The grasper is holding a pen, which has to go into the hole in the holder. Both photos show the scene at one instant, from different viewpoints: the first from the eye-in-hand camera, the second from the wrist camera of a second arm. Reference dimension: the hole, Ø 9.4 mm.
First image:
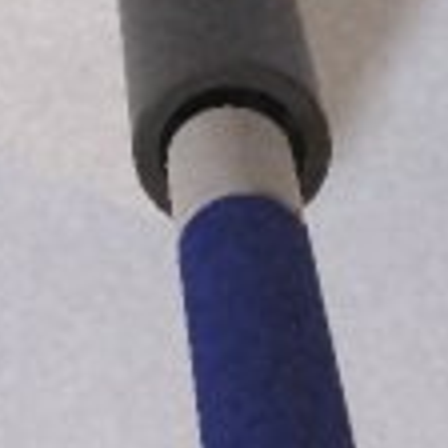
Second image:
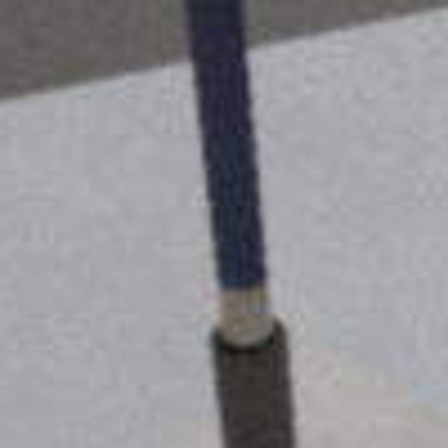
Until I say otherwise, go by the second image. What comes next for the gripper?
It's lined up and straight, so slide it straight in.

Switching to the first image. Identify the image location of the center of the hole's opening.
(232, 152)

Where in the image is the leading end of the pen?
(228, 155)

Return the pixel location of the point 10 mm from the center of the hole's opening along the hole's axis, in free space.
(246, 234)

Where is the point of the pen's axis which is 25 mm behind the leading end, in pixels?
(267, 384)

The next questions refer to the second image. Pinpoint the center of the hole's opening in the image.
(248, 335)

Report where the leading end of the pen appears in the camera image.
(248, 333)

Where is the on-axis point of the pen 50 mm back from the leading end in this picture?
(218, 50)

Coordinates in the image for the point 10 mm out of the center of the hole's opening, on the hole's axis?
(243, 285)

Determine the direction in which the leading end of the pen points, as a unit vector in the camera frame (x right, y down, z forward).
[0.07, 0.74, 0.66]

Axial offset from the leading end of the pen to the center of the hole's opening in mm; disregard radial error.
0.2 mm

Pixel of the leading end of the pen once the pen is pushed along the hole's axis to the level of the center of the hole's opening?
(248, 334)

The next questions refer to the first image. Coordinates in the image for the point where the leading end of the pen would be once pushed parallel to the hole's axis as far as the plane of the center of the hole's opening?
(228, 154)
